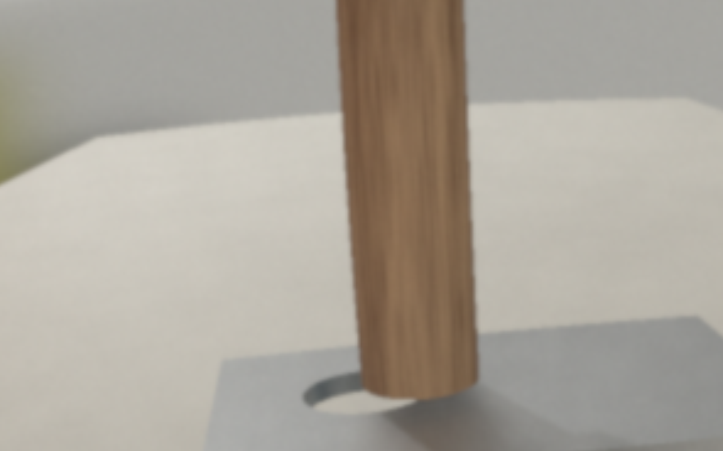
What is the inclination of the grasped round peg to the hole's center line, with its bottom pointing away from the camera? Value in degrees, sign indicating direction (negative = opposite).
0
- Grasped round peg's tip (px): (420, 379)
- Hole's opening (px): (365, 390)
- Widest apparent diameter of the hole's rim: 126 px
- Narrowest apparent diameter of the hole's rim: 42 px
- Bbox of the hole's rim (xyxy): [302, 370, 428, 413]
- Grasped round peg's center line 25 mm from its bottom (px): (410, 216)
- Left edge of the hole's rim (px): (302, 396)
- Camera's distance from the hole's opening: 17.2 cm
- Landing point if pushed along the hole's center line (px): (421, 391)
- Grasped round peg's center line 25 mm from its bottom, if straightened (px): (410, 216)
